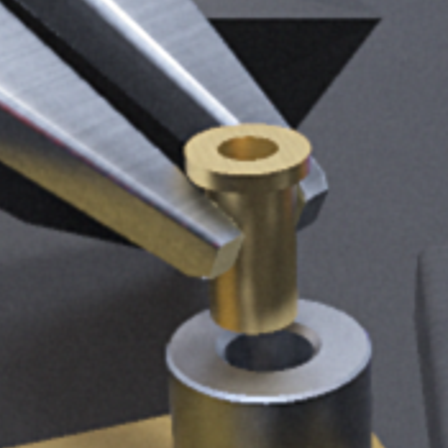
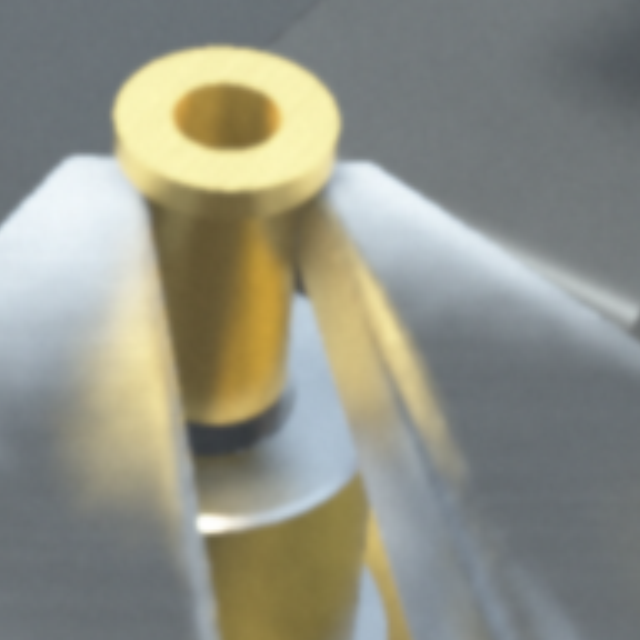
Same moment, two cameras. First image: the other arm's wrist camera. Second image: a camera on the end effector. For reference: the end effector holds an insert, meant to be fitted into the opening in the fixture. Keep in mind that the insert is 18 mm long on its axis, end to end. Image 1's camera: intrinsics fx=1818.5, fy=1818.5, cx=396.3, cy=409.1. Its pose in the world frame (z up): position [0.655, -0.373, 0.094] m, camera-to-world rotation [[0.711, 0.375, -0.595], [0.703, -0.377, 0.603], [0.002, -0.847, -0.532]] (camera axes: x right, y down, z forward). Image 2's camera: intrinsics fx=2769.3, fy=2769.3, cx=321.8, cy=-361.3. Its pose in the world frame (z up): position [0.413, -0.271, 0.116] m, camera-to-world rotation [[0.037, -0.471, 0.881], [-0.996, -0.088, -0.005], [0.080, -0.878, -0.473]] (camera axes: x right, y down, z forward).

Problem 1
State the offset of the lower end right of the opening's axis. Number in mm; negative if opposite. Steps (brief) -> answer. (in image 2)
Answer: Lower end at (210, 366), opening at (203, 388)
Gap along the axis ≈ 3.3 mm
Pushed straight in, it lands at (206, 409)
Its miss has a component of 5.0 px right
Scale that way ≈ 17.35 px/mm
Offset = 5.0 / 17.35 = 0.3 mm
=> 0.3

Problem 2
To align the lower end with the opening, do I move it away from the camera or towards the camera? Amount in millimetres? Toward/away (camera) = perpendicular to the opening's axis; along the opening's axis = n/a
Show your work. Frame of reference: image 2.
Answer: Image 2: lower end at (210, 366), opening at (203, 388)
Image 1: lower end at (254, 312), opening at (268, 344)
Let g be the gap along the axis, d the offset away from image 2's camera, and s the offset to the right in image 2
s ≈ 0.3 mm
In image 2 it looks 1.2 mm out along the axis: 0.73 g + 0.69 d = 1.2
In image 1 it looks 3.4 mm out along the axis: 0.87 g - 0.37 d - 0.33 s = 3.4
Solving: g = 3.3 mm, d = -1.7 mm
=> 1.7 mm away

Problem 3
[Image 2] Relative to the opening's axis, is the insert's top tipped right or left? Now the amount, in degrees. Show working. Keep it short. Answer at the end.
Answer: Lower end at (210, 366)
10 mm back along its center line: (219, 229)
If it were straight, that would be at (221, 229)
The difference has a component of 1.8 px left
At about 18.15 px/mm, that's 1.8 / 18.15 = 0.1 mm
Its top leans asin(0.1 / 10) = 1° that way, so its lower end points right
=> 1° left
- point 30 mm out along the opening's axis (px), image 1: (257, 64)
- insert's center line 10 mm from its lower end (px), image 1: (250, 222)
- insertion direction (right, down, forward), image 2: [-0.08, 0.88, 0.47]
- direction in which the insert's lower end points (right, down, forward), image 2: [-0.07, 0.88, 0.47]
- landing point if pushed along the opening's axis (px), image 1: (255, 340)
